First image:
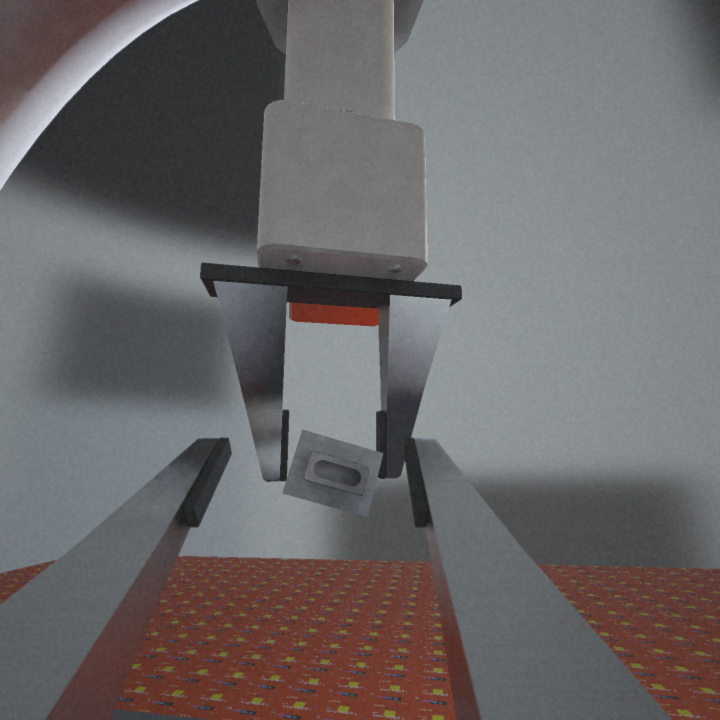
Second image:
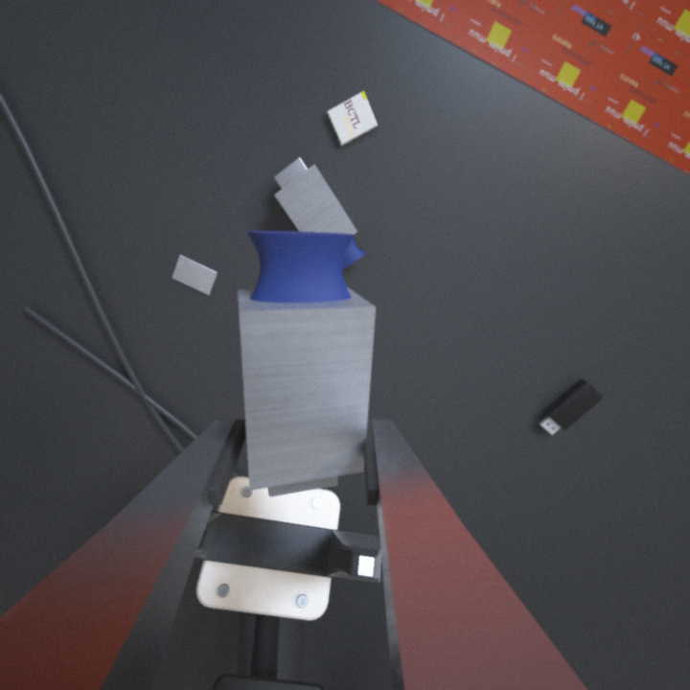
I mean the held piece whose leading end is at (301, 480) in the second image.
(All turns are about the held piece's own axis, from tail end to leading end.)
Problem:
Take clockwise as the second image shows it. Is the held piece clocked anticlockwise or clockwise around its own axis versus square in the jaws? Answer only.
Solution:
Anticlockwise
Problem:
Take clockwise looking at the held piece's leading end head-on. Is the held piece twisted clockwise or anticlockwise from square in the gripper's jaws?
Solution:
Clockwise
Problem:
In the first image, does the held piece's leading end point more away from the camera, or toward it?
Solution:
Toward
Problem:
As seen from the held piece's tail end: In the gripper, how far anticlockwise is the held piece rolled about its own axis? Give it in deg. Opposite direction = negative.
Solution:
16
